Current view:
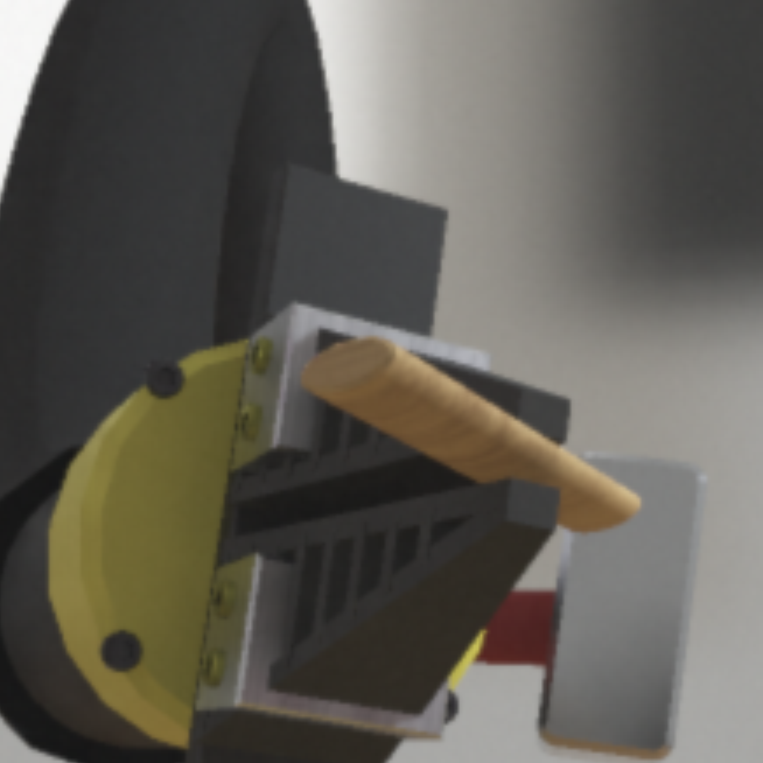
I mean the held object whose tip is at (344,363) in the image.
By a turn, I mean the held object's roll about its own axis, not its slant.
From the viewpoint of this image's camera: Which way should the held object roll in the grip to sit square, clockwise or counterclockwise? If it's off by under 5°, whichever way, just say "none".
Clockwise
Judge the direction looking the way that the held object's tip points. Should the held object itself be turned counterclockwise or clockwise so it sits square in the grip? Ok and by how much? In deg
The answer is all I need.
13° counterclockwise
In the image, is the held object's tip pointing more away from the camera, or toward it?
Toward
